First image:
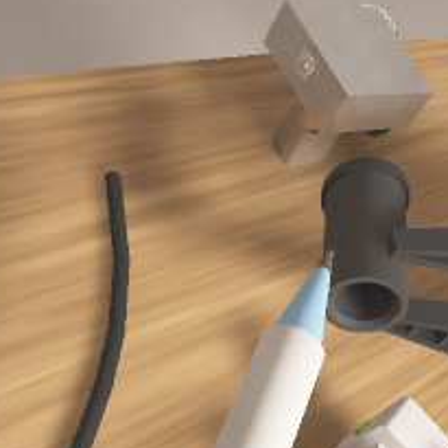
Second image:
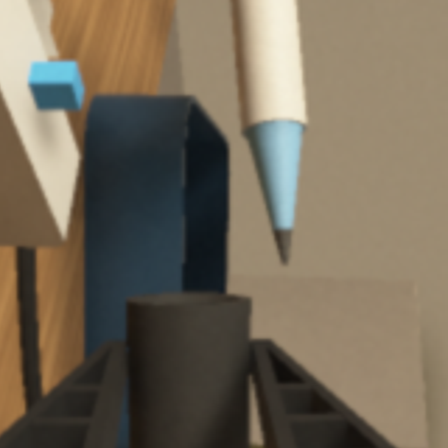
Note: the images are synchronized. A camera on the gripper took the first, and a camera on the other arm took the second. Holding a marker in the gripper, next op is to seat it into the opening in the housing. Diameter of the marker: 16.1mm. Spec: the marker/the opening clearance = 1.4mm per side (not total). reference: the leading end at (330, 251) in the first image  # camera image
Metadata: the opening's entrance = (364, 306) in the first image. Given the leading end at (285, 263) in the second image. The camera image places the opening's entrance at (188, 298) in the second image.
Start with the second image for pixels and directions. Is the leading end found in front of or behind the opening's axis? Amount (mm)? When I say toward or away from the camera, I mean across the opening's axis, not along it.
behind, 23.7 mm

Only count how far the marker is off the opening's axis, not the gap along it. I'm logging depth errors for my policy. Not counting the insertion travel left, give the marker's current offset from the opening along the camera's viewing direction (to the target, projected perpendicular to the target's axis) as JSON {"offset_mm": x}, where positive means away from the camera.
{"offset_mm": 23.7}

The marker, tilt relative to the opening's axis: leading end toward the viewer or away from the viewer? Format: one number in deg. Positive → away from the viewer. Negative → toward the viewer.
-14

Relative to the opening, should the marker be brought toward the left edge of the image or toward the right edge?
It should be brought toward the left edge.

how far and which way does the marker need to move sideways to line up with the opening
22.1 mm left

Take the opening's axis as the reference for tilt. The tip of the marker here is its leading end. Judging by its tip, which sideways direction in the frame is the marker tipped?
Right

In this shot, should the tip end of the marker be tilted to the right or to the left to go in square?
It should be tilted to the left.
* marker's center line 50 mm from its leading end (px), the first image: (270, 404)
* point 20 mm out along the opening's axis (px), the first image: (363, 360)
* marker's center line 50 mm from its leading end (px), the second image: (268, 63)
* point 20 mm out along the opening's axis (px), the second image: (188, 204)
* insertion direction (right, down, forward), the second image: [0.00, 0.98, 0.18]
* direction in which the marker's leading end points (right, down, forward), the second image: [0.08, 0.99, -0.06]
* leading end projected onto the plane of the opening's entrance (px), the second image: (284, 288)
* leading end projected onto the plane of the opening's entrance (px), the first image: (331, 233)

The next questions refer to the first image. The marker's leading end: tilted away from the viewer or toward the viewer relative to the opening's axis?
away

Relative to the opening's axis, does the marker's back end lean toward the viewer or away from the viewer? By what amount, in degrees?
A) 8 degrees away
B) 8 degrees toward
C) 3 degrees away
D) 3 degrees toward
D

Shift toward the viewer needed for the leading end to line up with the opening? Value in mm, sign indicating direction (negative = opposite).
-30.8

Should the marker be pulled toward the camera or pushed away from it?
pushed

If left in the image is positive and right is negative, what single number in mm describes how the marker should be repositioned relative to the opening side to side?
-10.0 mm
